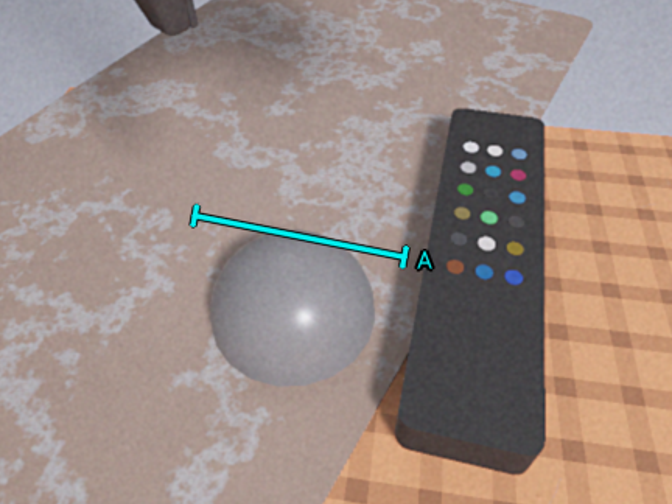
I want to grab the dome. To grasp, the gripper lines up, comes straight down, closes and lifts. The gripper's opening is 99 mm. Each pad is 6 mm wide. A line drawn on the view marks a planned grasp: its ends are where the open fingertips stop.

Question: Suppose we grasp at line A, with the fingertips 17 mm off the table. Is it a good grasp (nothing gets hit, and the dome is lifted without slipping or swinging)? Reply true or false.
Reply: false
